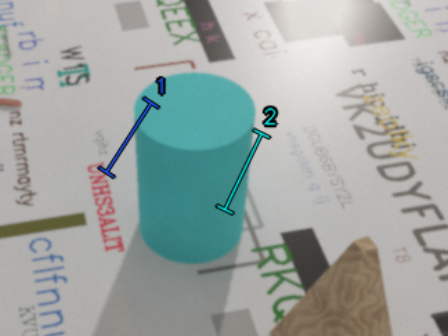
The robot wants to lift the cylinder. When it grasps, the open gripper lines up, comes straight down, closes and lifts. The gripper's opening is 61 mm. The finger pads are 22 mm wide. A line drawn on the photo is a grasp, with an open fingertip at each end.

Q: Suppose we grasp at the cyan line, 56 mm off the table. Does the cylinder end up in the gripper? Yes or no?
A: No
